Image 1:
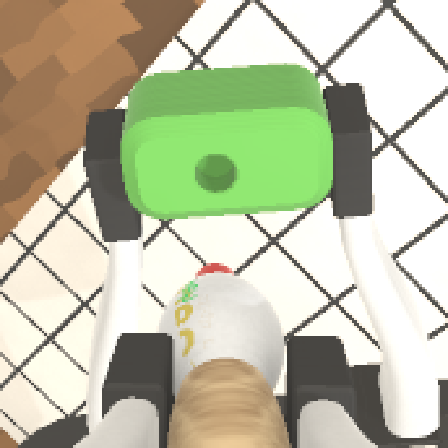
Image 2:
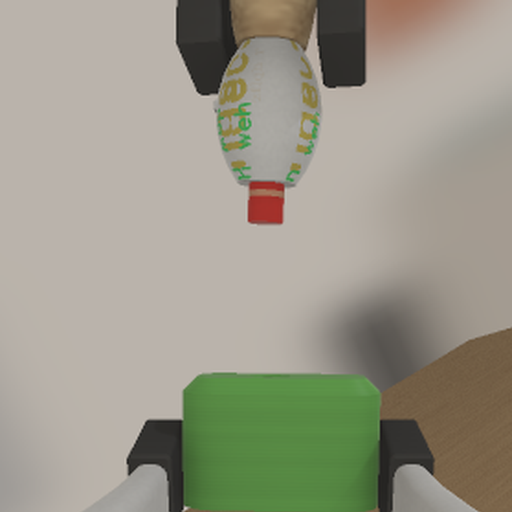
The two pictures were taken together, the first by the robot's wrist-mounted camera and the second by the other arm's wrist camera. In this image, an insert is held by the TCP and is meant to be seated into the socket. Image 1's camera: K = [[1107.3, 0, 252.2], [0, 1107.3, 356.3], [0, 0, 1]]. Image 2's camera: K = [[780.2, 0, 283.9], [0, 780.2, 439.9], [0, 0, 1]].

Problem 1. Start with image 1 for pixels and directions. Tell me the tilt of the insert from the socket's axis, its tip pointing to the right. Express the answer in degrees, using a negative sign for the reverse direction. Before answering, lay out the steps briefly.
Tip at (214, 279)
30 mm back along its center line: (225, 409)
If it were straight, that would be at (216, 405)
The difference has a component of 8.7 px to the right
At about 8.2 px/mm, that's 8.7 / 8.2 = 1.1 mm
Its rear end leans asin(1.1 / 30) = 2° that way, so its tip points to the left
=> -2
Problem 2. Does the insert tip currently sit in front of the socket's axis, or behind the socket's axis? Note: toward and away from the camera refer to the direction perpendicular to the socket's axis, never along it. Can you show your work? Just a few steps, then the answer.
Image 1: tip at (214, 279), socket at (215, 174)
Image 2: tip at (265, 223), socket at (269, 375)
Let g be the gap along the axis, d the offset away from image 1's camera, and s the offset to the right in image 1
s ≈ -0.3 mm
In image 1 it looks 15.0 mm out along the axis: 0.43 g + 0.9 d = 15.0
In image 2 it looks 25.1 mm out along the axis: 1.0 g - 0.07 d - 0.01 s = 25.1
Solving: g = 25.4 mm, d = 4.5 mm
=> Behind
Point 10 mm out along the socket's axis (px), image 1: (215, 202)
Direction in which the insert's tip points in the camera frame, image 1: [-0.07, -0.58, 0.81]
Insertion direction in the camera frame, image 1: [-0.03, -0.57, 0.82]
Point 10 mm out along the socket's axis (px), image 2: (270, 318)
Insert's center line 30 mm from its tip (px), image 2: (272, 27)
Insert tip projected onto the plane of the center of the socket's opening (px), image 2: (264, 377)
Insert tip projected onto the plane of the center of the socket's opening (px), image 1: (213, 200)
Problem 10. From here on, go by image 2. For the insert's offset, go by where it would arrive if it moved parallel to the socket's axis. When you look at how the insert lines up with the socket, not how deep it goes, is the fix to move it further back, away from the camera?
Yes
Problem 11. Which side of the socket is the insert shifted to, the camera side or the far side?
The camera side, 4.5 mm.
